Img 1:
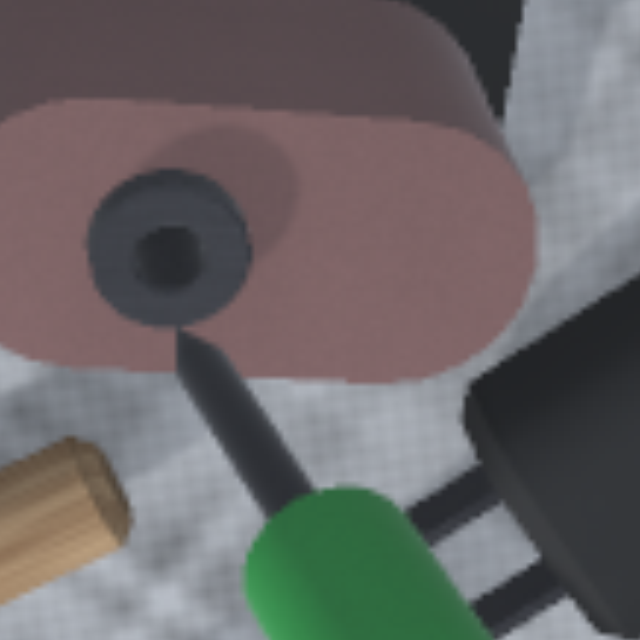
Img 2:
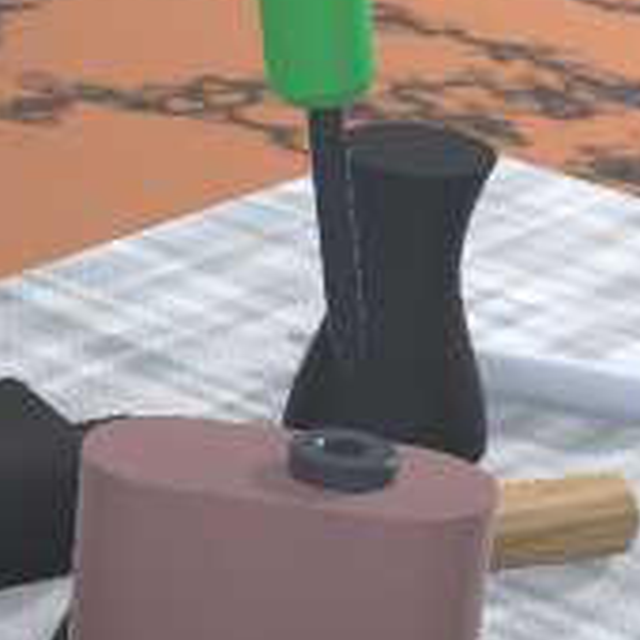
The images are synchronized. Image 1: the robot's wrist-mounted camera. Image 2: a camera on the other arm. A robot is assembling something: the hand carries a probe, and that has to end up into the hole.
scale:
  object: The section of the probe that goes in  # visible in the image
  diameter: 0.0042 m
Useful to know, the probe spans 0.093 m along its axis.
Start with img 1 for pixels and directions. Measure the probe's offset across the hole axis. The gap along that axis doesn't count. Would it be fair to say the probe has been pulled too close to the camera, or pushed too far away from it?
pushed
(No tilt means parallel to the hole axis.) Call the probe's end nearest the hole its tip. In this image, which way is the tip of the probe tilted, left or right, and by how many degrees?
Left, 11 degrees
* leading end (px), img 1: [179, 331]
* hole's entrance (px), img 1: [171, 259]
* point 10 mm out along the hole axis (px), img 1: [183, 318]
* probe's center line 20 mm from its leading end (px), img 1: [258, 453]
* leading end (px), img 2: [351, 380]
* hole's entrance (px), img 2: [344, 446]
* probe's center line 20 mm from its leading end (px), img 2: [335, 216]
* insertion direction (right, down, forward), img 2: [-0.08, 0.95, 0.31]
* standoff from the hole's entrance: 7 mm
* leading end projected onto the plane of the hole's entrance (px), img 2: [344, 439]
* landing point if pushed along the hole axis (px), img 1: [170, 287]
